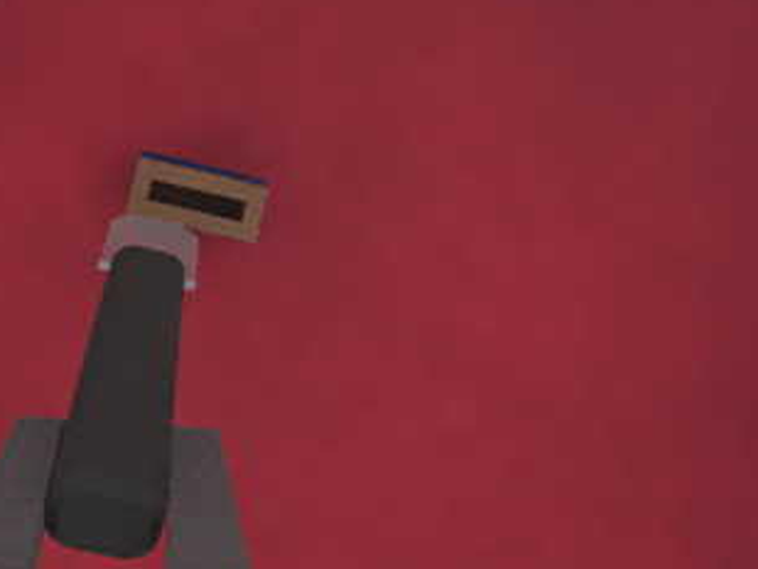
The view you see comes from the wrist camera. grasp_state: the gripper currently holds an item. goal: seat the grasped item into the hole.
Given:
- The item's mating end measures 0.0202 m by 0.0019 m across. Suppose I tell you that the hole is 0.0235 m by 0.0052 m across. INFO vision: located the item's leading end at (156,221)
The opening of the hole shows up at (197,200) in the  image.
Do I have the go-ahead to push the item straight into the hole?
No. Tilt the item's back end 15 deg up in the image, pivoting on its leading end. Move the item 9.6 mm right and 4.7 mm up in the image. Then guide it straight in.
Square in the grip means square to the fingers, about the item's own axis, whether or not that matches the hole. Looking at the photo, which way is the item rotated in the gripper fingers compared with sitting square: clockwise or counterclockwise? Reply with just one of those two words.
clockwise
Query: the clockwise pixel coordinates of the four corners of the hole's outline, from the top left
(151,178), (247,201), (241,222), (146,199)
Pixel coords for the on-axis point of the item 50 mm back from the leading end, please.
(140,310)
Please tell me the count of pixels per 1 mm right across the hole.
4.2
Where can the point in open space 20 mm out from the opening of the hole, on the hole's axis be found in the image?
(197,205)
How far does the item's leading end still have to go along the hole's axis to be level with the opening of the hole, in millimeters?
Hard to tell from nearly end-on: roughly 0 to 13 mm. A look from the side would help.
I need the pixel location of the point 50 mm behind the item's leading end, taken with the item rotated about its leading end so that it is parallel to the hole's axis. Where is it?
(145,242)
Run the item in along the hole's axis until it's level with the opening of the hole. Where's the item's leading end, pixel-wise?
(157,220)
